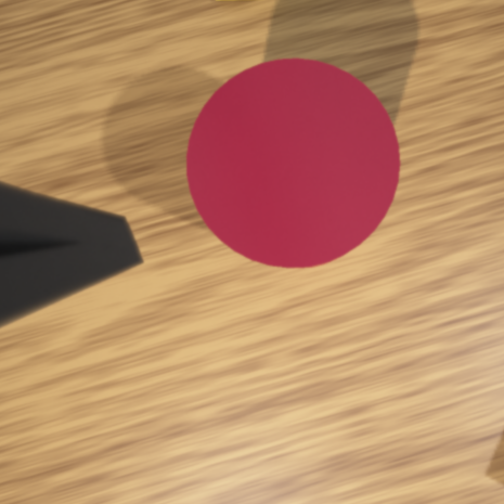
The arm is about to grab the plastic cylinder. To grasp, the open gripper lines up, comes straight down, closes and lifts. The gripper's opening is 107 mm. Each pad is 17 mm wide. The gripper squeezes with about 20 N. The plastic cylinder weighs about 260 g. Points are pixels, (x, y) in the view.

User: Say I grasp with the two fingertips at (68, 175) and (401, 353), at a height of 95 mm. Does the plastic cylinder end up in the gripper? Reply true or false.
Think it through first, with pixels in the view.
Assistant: Way in: clear.
Between the pads: nothing. They close 5 mm short of it.
Answer: false
